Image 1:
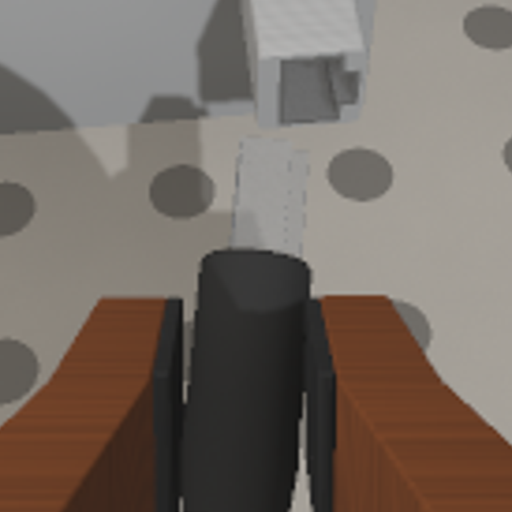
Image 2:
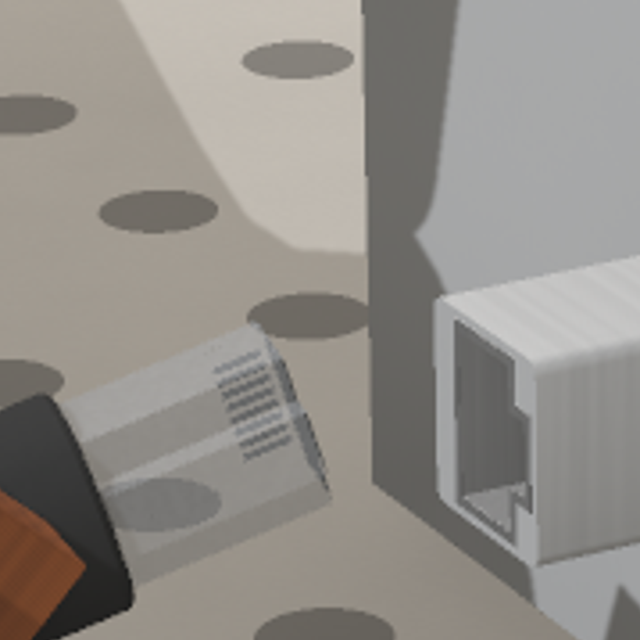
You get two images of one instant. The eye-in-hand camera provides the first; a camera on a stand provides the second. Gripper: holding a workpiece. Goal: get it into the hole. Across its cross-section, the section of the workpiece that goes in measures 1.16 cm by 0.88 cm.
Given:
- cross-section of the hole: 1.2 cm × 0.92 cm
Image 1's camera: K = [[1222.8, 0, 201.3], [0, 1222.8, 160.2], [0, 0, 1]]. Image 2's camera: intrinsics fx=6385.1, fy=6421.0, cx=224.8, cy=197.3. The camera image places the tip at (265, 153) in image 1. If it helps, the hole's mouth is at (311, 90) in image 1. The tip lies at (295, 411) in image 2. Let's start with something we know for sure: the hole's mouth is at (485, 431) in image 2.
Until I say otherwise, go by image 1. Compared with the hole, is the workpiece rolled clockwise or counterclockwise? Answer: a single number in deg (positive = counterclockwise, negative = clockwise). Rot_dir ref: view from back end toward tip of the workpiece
0

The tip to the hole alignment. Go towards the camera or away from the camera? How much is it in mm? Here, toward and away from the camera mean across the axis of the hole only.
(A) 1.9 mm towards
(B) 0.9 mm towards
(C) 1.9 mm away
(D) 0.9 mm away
C

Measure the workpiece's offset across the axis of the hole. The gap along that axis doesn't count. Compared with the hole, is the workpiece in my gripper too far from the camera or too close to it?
It's too close to the camera.

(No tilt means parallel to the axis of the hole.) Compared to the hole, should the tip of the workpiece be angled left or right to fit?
Left.
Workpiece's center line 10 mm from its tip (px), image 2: (160, 469)

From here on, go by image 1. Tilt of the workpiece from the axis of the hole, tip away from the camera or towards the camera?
Towards

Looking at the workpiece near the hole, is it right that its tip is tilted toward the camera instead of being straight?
Yes
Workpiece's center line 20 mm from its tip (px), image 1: (252, 304)
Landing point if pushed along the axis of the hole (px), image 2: (434, 381)
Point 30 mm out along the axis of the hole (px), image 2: (81, 520)
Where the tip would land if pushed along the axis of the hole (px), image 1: (256, 90)

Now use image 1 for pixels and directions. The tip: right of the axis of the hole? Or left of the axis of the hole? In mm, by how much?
Left, 7.2 mm
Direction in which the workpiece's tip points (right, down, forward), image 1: [0.10, -0.94, 0.34]
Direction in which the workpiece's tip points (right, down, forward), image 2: [0.92, -0.38, 0.12]
